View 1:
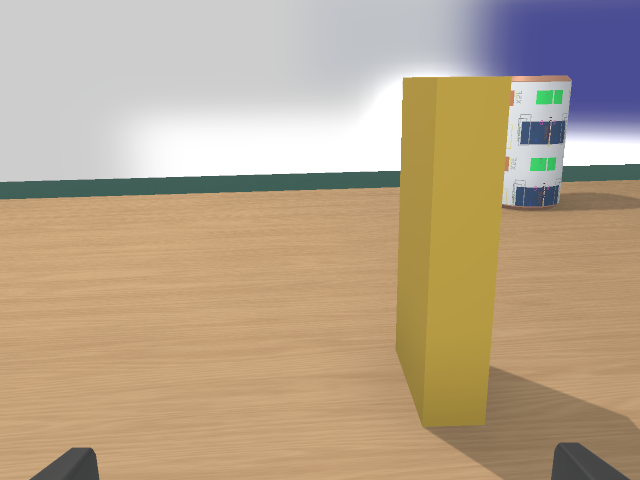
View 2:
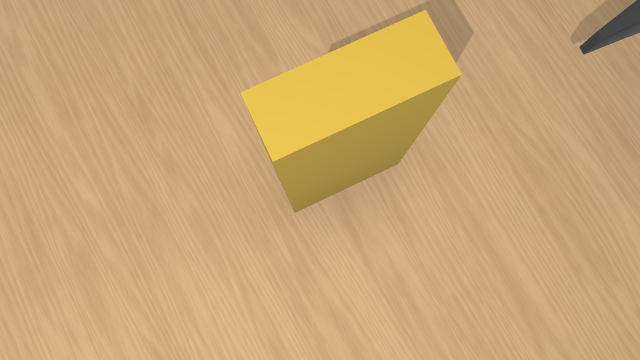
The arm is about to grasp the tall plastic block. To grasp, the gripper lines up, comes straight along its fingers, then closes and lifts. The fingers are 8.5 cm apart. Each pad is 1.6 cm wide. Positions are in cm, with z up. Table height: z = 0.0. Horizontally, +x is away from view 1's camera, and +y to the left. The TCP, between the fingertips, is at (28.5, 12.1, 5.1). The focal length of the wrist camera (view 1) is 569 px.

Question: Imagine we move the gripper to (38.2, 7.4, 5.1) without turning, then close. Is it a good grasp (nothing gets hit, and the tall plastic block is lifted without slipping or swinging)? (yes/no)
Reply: yes

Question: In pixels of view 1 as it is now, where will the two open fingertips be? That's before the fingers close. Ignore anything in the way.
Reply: (334, 290) and (576, 287)

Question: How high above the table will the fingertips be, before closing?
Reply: 5.1 cm
